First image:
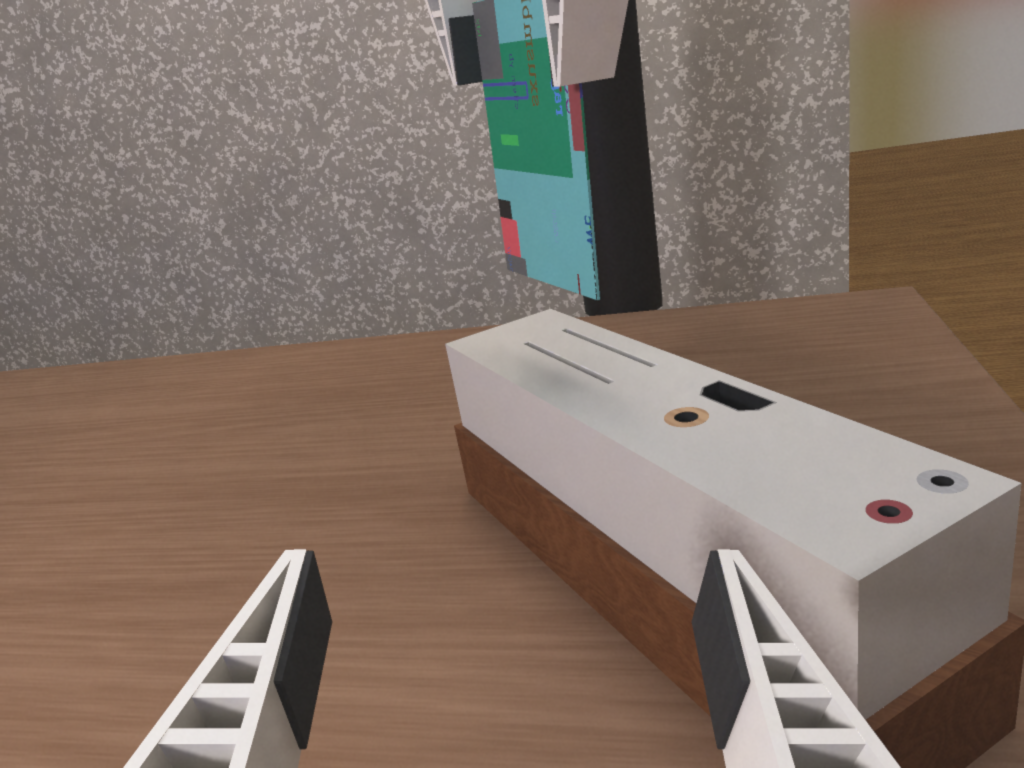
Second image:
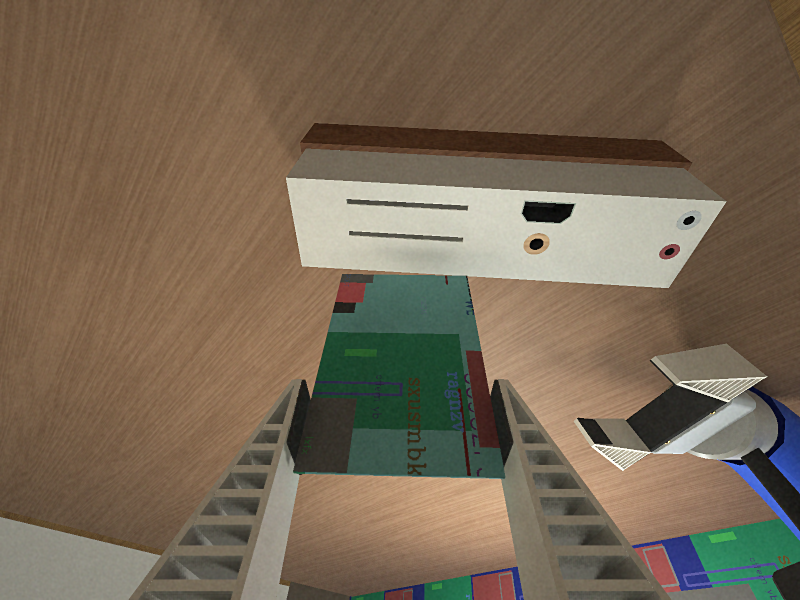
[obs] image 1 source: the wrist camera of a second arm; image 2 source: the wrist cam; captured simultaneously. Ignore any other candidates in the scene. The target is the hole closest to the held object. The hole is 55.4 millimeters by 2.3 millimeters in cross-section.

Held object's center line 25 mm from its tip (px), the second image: [403, 314]
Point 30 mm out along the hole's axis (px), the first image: [552, 276]

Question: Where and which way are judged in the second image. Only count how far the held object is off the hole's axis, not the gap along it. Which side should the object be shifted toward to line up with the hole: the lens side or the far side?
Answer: the lens side

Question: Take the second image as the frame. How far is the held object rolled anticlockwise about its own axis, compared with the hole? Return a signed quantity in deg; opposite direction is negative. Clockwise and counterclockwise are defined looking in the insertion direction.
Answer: 2

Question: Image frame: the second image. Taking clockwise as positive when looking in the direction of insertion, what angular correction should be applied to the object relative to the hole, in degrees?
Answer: 2°
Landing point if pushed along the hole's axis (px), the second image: [407, 239]
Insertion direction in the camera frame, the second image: [0.06, -0.66, 0.75]
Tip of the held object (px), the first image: [549, 283]
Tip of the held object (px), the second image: [404, 275]
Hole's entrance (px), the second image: [405, 236]

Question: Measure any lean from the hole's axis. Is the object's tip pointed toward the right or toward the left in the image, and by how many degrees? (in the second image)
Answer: Toward the left, 2°

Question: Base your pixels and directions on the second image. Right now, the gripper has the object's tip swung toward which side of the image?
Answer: Left
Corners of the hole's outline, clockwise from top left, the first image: [523, 343], [528, 341], [614, 381], [608, 383]
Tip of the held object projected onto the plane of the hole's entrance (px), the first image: [561, 362]
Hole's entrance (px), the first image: [565, 360]
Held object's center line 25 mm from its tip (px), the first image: [541, 207]
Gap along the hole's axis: 28.2 mm

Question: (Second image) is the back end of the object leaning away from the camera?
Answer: no

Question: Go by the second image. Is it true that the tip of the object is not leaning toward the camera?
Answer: Yes
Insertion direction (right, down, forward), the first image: [0.17, 0.91, 0.39]
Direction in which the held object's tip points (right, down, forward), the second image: [0.03, -0.64, 0.76]
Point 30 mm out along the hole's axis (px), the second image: [402, 274]

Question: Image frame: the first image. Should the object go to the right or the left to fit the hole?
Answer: It should go to the right.

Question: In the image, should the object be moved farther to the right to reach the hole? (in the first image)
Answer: Yes
